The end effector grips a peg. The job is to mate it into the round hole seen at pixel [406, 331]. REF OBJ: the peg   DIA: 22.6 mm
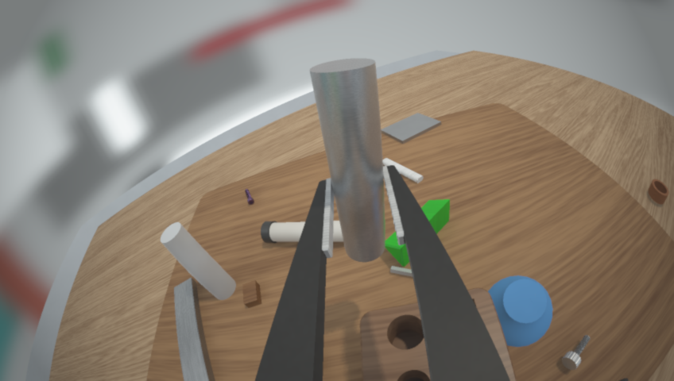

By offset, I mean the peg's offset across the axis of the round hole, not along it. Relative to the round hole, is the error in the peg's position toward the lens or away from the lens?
Away from the lens
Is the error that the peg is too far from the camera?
Yes
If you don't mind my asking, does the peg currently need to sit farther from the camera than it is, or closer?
closer
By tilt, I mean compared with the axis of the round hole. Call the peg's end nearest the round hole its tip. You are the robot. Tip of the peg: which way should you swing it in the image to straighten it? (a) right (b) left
a
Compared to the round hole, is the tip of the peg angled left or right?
Left.
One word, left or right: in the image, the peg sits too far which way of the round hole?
left
